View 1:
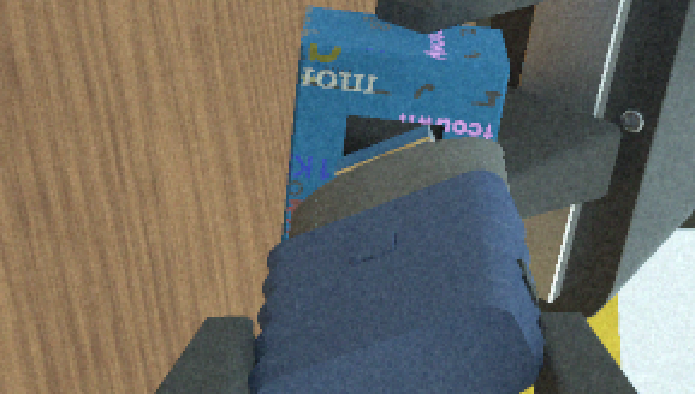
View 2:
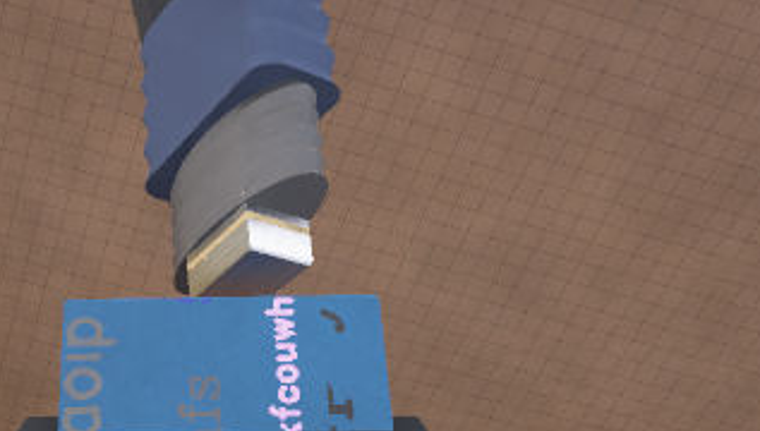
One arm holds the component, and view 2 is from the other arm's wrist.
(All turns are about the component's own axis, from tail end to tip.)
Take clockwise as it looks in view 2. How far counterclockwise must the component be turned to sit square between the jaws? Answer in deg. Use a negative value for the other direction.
23
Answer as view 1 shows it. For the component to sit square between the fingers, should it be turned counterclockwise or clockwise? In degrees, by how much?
23° clockwise
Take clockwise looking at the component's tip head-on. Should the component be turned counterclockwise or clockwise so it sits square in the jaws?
counterclockwise
